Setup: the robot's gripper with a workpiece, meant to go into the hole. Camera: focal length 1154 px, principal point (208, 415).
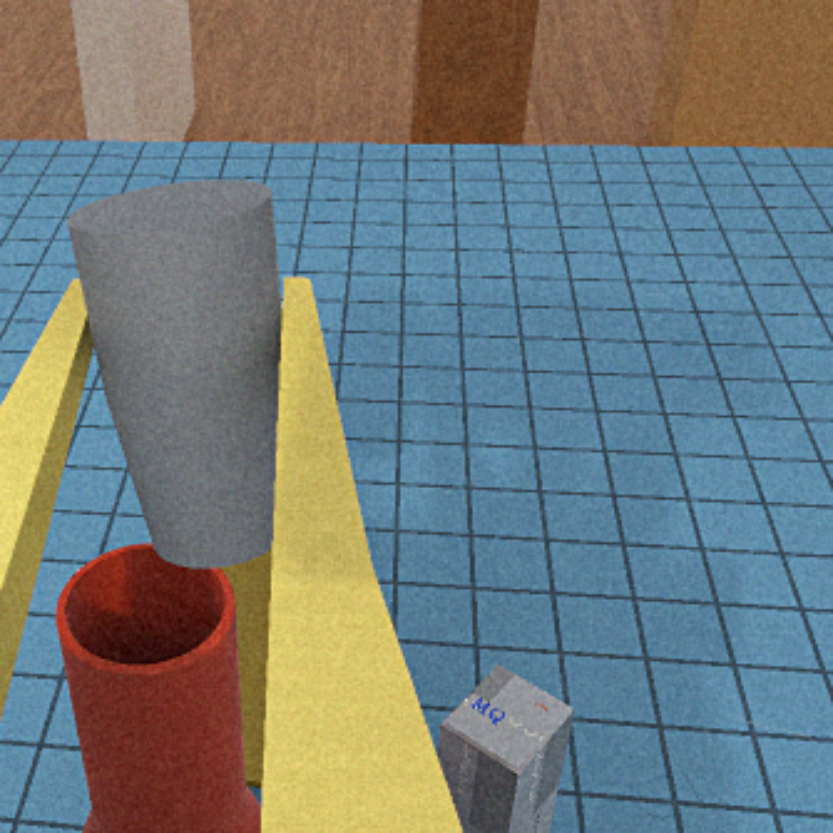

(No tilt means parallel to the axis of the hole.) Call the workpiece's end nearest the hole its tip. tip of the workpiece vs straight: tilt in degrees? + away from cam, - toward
-14°

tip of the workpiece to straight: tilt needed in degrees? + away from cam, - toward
+14°

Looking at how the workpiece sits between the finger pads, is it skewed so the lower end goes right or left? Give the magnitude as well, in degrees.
Right, 6 degrees

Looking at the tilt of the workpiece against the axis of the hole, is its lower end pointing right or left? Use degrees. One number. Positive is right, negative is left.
4

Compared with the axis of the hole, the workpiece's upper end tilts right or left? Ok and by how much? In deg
Left, 4 degrees

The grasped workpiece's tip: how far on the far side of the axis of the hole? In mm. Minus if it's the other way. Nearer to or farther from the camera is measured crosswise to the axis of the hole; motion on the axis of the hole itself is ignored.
-5.8

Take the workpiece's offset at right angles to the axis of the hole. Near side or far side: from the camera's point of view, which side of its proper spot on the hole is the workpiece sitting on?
Near side

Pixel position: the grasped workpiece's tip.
(218, 533)

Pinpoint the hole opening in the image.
(145, 603)

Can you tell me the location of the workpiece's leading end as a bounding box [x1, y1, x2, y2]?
[153, 502, 284, 568]

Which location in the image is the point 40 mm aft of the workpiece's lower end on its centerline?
(169, 207)

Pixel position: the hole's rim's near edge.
(148, 664)

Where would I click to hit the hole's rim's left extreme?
(65, 611)

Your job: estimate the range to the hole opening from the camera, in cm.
15.5 cm

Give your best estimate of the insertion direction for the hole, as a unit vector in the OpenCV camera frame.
[0.05, 0.80, 0.60]

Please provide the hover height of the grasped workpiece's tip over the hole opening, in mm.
16.5 mm

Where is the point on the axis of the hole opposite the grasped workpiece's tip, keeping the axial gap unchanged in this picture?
(133, 509)

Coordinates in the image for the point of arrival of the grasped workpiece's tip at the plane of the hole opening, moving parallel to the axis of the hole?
(225, 627)
